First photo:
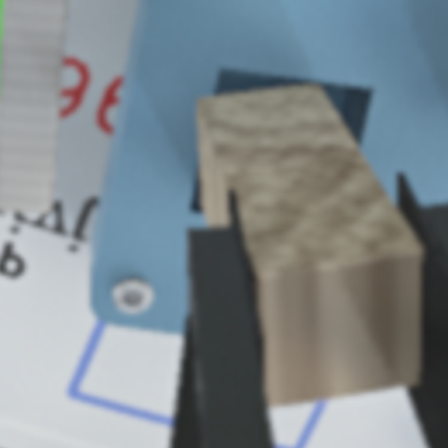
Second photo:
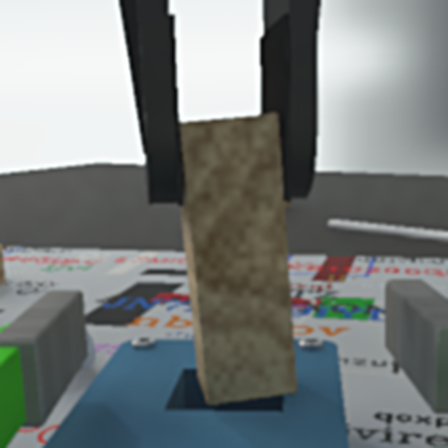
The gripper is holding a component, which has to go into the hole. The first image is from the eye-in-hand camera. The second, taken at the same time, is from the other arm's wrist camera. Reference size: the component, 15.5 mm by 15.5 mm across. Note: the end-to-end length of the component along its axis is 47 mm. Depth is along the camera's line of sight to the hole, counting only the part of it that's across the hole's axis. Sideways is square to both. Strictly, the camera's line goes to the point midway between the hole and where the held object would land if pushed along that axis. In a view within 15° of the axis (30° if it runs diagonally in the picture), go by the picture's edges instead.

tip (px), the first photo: (259, 146)
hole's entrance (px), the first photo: (281, 151)
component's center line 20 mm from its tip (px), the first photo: (289, 214)
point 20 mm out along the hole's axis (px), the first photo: (304, 211)
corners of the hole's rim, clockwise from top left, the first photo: (219, 67), (374, 88), (339, 231), (188, 212)
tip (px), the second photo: (245, 385)
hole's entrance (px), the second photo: (229, 388)
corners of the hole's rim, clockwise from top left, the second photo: (183, 368), (286, 369), (282, 411), (163, 410)
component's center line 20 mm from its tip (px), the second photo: (235, 276)
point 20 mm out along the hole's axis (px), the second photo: (225, 281)
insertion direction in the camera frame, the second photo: [0.03, 0.96, 0.27]
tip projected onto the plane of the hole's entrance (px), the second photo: (245, 389)
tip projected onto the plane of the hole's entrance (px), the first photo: (259, 144)
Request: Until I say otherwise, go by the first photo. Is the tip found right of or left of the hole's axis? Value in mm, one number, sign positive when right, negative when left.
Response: -2.3
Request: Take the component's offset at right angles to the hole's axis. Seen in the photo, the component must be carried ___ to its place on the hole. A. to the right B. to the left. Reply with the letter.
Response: A
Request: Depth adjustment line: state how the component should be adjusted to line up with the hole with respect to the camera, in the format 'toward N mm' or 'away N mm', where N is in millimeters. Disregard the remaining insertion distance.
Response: away 2.1 mm
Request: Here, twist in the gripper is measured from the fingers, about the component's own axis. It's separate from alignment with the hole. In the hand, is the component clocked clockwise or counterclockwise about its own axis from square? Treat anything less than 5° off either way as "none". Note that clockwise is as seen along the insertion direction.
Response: none
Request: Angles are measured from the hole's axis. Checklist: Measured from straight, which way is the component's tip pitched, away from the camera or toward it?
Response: The tip is pitched 4° toward the camera.
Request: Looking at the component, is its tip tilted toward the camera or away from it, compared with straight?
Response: toward
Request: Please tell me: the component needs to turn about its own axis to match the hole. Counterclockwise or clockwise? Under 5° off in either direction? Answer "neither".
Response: clockwise
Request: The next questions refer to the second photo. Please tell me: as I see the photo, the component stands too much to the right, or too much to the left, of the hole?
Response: Too much to the right
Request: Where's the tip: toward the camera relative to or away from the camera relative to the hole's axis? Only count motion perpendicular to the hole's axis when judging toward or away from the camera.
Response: toward
